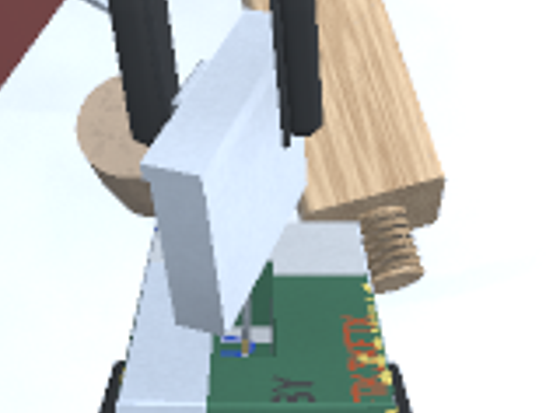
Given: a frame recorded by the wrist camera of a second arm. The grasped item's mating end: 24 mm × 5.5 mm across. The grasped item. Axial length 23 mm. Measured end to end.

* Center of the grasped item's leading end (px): x=245, y=252
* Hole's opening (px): x=246, y=304
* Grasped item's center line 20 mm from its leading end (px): x=227, y=106
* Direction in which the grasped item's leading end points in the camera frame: [0.09, 0.87, 0.48]
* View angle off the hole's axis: 64.5°
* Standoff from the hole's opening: 6.1 mm
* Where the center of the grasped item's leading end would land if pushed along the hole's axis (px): x=245, y=304
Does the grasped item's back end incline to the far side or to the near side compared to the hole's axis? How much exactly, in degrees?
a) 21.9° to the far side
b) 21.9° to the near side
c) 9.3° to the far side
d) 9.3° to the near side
b
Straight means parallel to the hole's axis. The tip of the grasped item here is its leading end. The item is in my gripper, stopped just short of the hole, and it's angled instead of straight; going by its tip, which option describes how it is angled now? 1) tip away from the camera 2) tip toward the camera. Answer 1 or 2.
1
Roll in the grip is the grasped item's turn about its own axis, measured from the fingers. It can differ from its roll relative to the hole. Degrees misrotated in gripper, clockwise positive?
+21.9°
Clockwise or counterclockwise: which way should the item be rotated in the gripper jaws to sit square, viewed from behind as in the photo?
Counterclockwise
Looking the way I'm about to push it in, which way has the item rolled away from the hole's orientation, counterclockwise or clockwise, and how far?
Clockwise, 21.9°.
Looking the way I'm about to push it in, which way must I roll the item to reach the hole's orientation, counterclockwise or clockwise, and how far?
Counterclockwise, 21.9°.
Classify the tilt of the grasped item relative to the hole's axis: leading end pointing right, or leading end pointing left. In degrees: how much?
Right, 5.0°
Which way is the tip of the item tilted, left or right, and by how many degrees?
Right, 5.0 degrees
